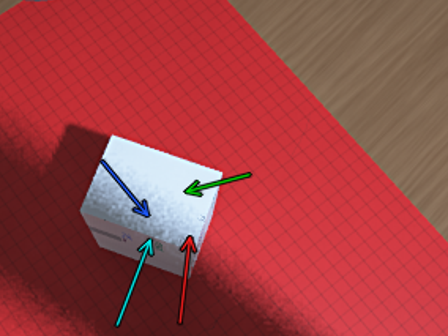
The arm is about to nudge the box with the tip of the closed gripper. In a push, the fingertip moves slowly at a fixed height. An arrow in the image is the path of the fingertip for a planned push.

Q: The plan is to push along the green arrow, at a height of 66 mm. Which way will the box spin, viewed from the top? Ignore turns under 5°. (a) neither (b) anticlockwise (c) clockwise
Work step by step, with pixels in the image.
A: The push goes from (249, 174) to (186, 191).
In the image, it goes mostly left.
The center of mass is at (154, 213). Projected to the push's height, it's at (152, 200).
The push's line passes through the center of mass.
Pushing left, through the center of mass, slides it with almost no turn.
Answer: a
